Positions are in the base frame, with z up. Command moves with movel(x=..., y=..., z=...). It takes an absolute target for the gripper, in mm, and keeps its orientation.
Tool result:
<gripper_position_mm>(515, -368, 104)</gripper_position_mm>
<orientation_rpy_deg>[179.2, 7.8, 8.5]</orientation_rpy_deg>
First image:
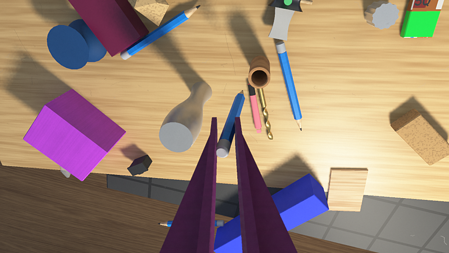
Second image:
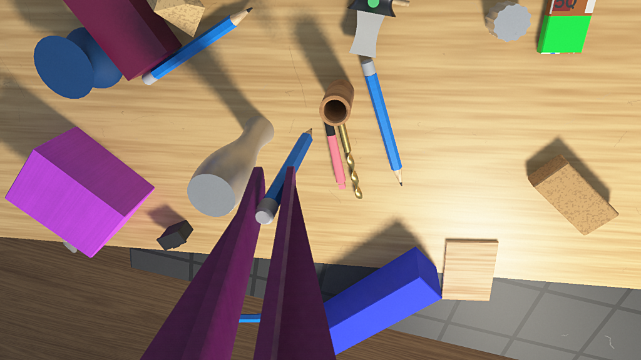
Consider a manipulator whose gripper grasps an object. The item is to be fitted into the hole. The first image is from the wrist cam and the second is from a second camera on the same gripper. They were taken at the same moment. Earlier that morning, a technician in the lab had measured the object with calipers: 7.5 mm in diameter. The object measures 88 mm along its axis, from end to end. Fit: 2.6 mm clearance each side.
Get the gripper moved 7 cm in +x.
movel(x=585, y=-368, z=104)
